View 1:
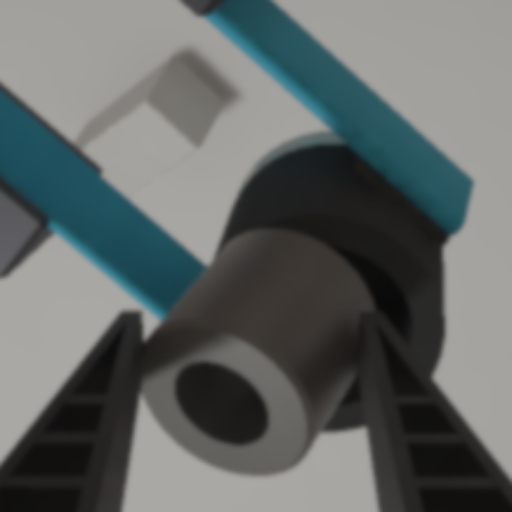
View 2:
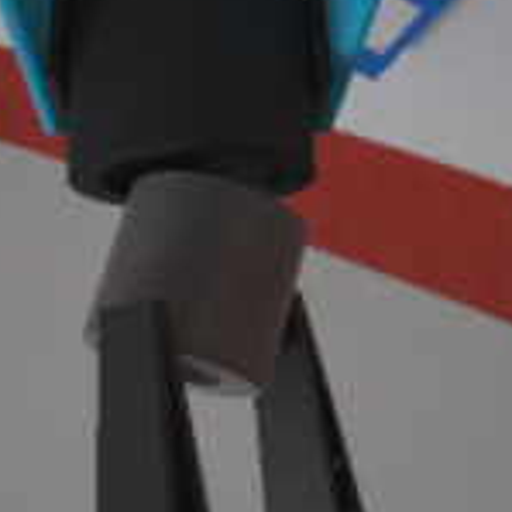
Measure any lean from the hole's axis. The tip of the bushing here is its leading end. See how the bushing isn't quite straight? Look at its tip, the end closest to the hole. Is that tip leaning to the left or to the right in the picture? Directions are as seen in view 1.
Right
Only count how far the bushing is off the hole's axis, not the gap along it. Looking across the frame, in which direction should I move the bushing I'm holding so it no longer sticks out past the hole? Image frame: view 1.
To the right.
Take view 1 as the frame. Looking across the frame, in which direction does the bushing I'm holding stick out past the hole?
To the left.
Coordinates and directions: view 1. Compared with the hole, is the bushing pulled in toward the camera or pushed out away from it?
Pulled in
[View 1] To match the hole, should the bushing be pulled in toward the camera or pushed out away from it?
Pushed out
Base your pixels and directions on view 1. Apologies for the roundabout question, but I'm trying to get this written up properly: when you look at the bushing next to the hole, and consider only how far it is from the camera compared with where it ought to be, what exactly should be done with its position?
Move it farther from the camera
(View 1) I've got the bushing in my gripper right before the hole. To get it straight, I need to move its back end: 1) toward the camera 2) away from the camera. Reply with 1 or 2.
1
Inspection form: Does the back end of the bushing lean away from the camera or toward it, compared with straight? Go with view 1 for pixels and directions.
The back end leans 11.3° away from the camera.
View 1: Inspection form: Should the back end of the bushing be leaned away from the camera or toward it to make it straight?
The back end should be leaned 11.3° toward the camera.
